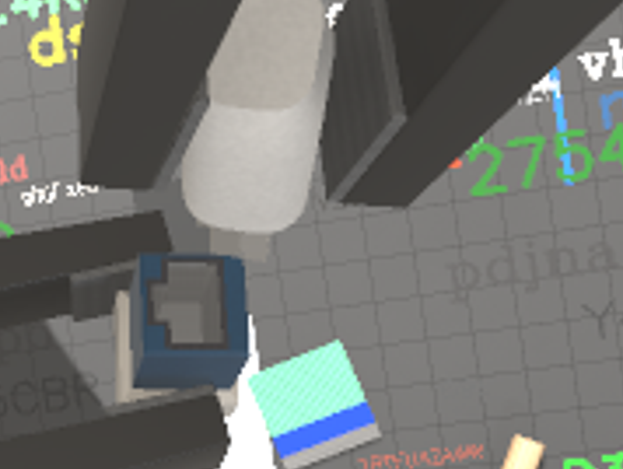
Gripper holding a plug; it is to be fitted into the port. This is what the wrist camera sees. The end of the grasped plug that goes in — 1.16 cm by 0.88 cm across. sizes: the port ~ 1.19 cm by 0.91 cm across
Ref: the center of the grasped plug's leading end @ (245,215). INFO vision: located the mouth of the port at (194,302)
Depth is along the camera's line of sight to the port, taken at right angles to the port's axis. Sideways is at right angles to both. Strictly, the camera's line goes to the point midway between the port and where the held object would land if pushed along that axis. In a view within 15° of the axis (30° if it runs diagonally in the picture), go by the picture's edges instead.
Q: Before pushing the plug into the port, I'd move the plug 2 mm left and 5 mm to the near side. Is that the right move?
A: No. Tilt the plug's back end 7° right and 6° to the far side, pivoting on its tip. Twist it 13° counterclockwise, as seen from its back end. Then make that move, and push it straight in.
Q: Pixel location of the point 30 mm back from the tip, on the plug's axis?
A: (255,94)
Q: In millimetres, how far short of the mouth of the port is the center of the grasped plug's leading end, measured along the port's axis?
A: 19 mm
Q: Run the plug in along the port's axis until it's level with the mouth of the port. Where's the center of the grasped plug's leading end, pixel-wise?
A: (219,275)
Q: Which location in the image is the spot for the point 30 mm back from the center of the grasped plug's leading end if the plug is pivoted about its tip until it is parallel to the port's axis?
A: (303,81)
